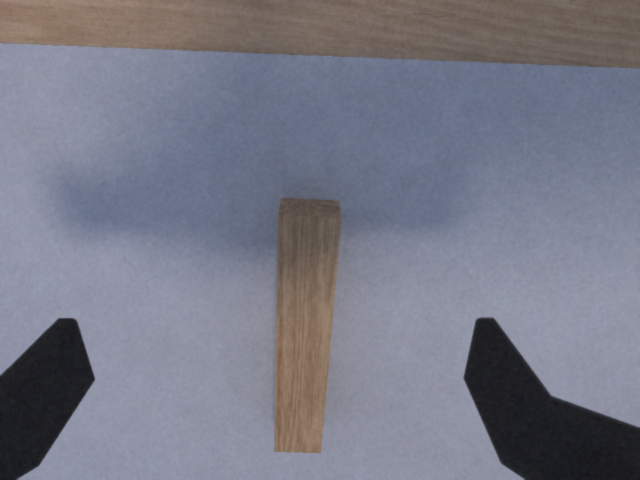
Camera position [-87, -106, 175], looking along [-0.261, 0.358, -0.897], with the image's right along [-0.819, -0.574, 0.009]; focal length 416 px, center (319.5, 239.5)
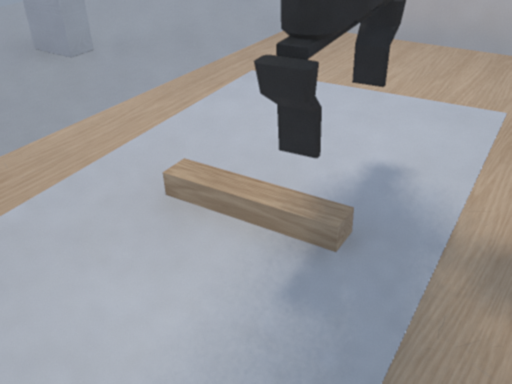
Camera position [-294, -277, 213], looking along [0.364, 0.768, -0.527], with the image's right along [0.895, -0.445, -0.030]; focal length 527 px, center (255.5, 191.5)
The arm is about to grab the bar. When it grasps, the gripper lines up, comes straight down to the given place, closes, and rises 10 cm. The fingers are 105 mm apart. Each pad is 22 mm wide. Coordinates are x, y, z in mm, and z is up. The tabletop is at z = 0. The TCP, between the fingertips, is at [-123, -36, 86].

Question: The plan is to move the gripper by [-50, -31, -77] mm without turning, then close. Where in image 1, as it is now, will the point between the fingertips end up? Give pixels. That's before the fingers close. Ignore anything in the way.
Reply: [423, 238]

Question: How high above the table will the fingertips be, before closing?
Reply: 9 mm

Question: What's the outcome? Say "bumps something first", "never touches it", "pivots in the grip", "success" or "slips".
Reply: bumps something first

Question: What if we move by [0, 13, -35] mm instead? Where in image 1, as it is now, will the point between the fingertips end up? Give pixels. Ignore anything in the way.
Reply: [266, 308]

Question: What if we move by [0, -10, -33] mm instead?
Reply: [303, 264]
